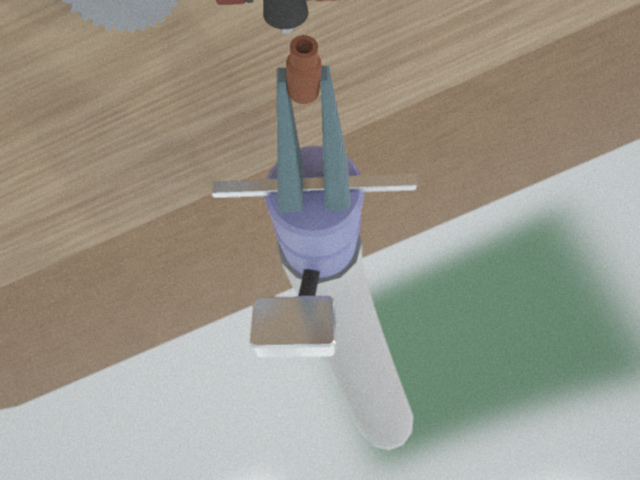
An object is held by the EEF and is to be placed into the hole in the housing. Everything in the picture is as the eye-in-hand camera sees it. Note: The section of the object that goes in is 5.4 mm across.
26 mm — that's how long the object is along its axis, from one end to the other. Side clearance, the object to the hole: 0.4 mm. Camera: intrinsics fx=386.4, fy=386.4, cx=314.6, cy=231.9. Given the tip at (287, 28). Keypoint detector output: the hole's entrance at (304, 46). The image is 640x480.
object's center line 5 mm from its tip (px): (285, 14)
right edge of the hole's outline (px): (313, 46)
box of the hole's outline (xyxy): [295, 39, 313, 53]
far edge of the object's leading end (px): (287, 22)
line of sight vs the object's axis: 51°
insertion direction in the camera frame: [-0.04, 0.31, 0.95]
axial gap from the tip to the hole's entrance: 7 mm
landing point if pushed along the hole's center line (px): (287, 43)
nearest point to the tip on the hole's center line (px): (304, 30)
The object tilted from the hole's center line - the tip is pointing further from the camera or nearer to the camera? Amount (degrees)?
nearer, 5°
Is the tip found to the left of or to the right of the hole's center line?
left
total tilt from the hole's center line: 6°
